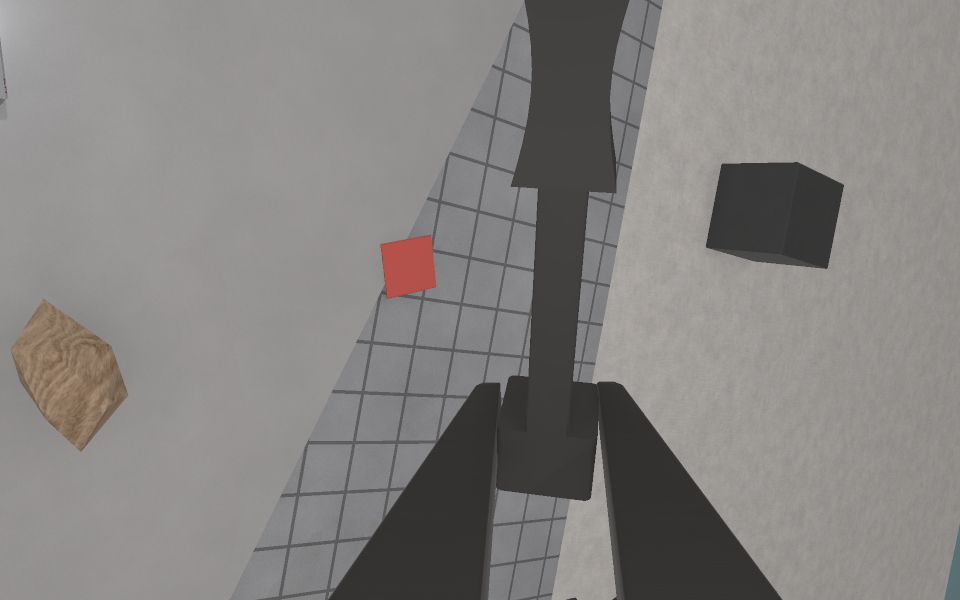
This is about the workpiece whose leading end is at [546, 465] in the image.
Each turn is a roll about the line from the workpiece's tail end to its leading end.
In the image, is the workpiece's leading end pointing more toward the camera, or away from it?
Away

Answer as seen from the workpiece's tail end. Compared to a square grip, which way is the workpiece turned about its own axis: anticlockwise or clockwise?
Clockwise
